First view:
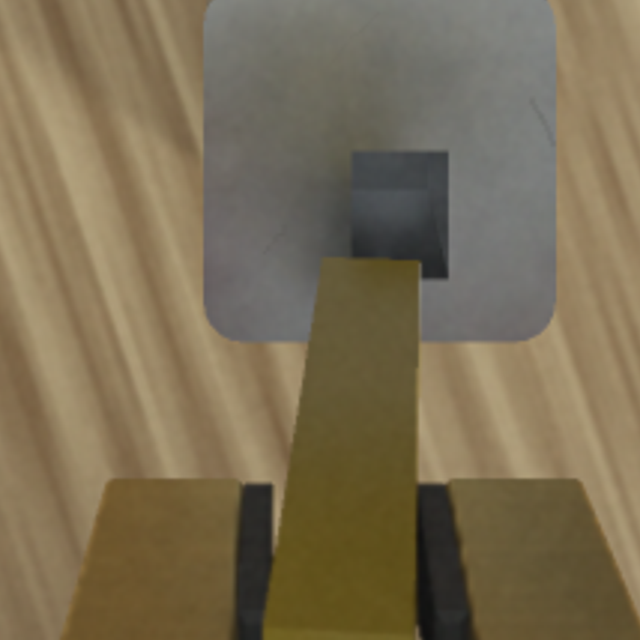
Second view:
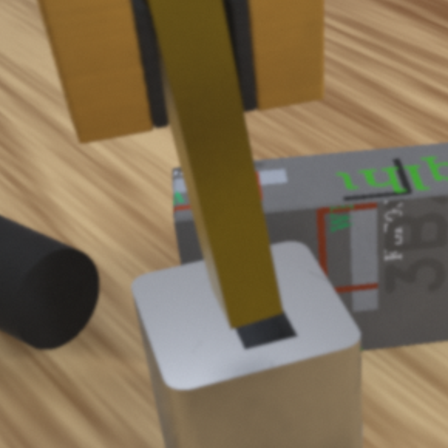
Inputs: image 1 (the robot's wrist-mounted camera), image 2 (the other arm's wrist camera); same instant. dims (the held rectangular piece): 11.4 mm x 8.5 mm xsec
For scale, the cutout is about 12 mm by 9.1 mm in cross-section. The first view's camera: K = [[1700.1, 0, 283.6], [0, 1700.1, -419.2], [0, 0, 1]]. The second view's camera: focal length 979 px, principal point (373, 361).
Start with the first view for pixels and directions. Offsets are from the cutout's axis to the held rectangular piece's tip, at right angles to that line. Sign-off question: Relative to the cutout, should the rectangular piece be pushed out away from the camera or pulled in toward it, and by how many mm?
In toward the camera, 5.4 mm
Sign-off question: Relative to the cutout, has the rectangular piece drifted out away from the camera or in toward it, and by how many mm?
Out away from the camera, 5.4 mm
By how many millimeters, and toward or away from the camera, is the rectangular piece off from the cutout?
5.4 mm away from the camera.
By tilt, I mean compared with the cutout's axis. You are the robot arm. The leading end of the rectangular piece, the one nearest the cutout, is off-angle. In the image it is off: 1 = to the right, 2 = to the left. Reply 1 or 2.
1
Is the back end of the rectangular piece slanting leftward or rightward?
It slants leftward.
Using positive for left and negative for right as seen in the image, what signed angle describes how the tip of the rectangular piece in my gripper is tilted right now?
-5°
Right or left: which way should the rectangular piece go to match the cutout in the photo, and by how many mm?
Right, 4.1 mm
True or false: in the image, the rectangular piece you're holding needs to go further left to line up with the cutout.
False
